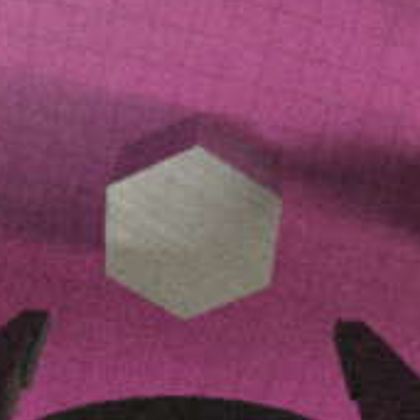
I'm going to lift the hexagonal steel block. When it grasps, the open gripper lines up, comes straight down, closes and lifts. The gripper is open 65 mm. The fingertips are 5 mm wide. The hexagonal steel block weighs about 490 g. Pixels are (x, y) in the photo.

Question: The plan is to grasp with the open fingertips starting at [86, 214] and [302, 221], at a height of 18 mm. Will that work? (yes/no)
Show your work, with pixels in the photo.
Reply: Way in: clear.
The fingers overlap it by 13 mm from their tips.
Width at the pads: 47 mm
Once gripped, the pads press on it head-on.
Weight: about 490 g
Center of mass: [192, 214], 0 mm horizontally from the middle of where it's gripped
The pads can hold that.
Answer: yes
